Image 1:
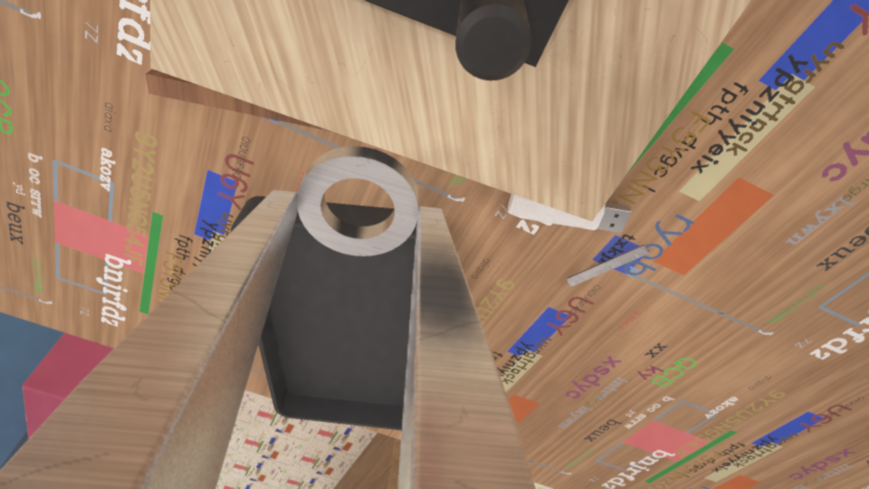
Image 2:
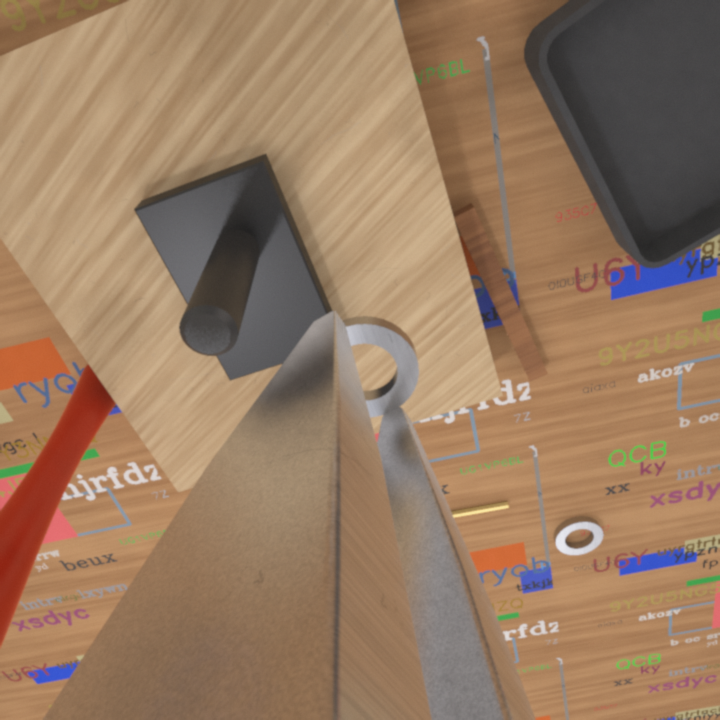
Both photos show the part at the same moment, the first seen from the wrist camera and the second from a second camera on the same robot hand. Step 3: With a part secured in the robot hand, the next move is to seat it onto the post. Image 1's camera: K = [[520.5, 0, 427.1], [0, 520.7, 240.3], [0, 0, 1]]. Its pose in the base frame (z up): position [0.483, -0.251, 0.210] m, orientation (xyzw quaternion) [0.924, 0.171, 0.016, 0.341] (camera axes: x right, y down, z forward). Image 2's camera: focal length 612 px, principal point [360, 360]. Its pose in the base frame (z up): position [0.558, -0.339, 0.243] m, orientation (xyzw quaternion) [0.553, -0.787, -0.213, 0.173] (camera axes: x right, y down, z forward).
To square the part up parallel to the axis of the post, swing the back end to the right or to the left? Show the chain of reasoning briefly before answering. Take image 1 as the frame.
Leading end at [360, 197]
10 mm back along its center line: [354, 225]
If it were straight, that would be at [351, 226]
The difference has a component of 3.2 px to the right
At about 5.01 px/mm, that's 3.2 / 5.01 = 0.6 mm
Its back end leans asin(0.6 / 10) = 3° that way, so its leading end points to the left
Answer: left

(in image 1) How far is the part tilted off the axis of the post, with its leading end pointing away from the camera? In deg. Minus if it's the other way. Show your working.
Leading end at [360, 197]
10 mm back along its center line: [354, 225]
If it were straight, that would be at [351, 226]
The difference has a component of 1.1 px nearer to the camera
At about 3.83 px/mm, that's 1.1 / 3.83 = 0.3 mm
Its back end leans asin(0.3 / 10) = 2° that way, so its leading end points further from the camera
Answer: +2

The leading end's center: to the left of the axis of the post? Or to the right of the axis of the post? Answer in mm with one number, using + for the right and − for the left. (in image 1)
-20.5

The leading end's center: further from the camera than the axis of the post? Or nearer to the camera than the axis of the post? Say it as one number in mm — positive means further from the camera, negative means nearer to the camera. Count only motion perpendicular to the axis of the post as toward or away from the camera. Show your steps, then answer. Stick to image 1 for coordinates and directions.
Image 1: leading end at [360, 197], post at [493, 47]
Image 2: leading end at [364, 363], post at [207, 334]
Let g be the gap along the axis, d the offset away from image 1's camera, and s the offset to the right in image 1
s ≈ -20.5 mm
In image 1 it looks 28.4 mm out along the axis: 0.33 g + 0.9 d + 0.27 s = 28.4
In image 2 it looks -5.7 mm out along the axis: 0.52 g - 0.67 d - 0.53 s = -5.7
Solving: g = 11.4 mm, d = 33.5 mm
Answer: +33.5

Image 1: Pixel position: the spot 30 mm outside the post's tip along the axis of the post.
[494, 117]

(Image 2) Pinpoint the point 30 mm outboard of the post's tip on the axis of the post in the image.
[182, 404]

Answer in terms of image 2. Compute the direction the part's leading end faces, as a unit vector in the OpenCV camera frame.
[0.02, -0.49, 0.87]

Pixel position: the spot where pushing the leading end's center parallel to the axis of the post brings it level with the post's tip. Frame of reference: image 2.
[362, 340]

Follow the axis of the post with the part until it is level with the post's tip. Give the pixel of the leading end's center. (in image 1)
[369, 170]
